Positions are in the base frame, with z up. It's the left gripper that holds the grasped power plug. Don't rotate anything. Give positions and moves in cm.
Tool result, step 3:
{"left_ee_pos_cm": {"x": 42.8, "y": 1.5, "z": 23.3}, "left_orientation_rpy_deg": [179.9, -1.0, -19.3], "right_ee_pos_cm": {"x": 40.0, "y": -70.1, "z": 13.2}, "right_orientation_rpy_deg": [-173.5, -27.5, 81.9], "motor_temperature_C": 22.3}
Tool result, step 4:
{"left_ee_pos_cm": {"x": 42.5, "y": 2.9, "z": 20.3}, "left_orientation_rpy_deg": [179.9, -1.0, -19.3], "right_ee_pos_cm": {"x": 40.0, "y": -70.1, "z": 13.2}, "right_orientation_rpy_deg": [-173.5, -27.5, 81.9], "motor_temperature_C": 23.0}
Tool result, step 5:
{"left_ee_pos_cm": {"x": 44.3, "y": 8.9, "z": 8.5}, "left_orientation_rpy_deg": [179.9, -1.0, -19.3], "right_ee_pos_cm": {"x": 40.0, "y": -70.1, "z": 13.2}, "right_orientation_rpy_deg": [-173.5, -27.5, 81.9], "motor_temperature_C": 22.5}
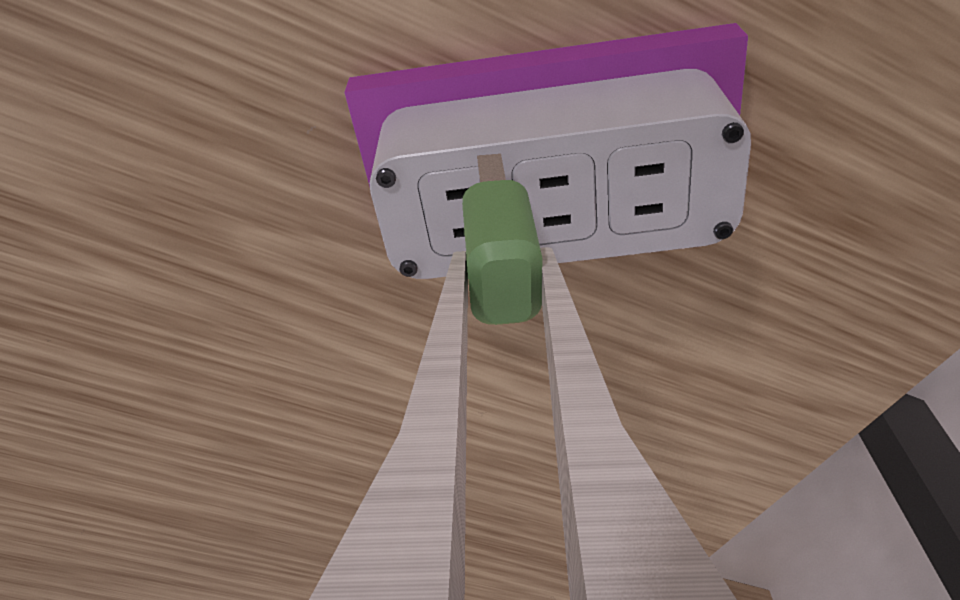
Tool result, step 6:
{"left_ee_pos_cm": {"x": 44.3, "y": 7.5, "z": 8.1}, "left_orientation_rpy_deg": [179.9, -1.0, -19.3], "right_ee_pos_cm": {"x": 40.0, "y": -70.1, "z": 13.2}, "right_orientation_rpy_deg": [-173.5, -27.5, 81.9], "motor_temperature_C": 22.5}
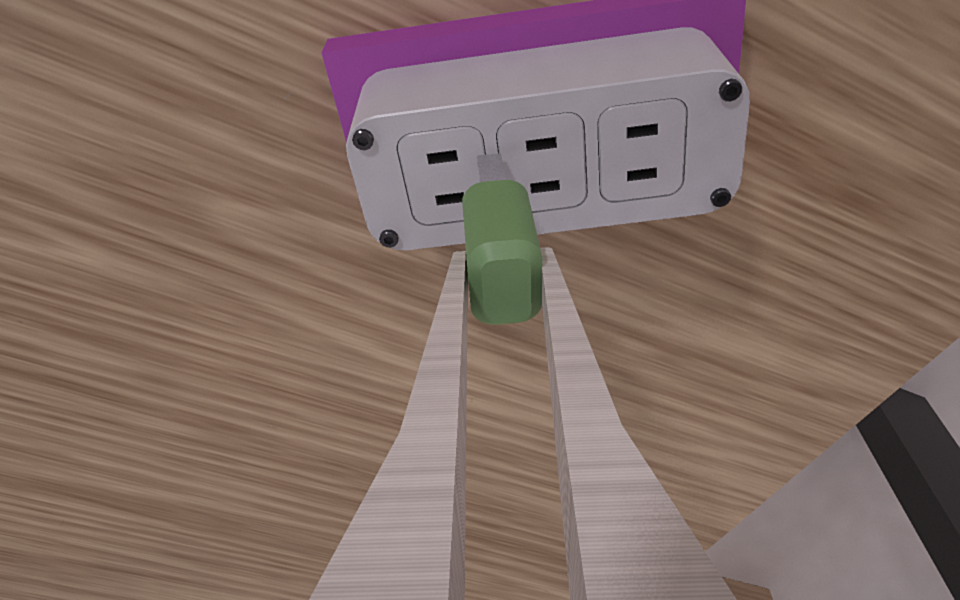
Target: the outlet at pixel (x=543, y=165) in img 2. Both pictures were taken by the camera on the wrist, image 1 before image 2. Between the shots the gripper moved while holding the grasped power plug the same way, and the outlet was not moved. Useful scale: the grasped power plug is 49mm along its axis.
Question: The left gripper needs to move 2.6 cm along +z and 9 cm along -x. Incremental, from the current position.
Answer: {"x": -9.0, "y": 0.0, "z": 2.6}
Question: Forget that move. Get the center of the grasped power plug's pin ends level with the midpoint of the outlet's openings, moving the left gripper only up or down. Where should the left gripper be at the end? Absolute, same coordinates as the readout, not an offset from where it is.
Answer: {"x": 44.3, "y": 7.5, "z": 7.9}
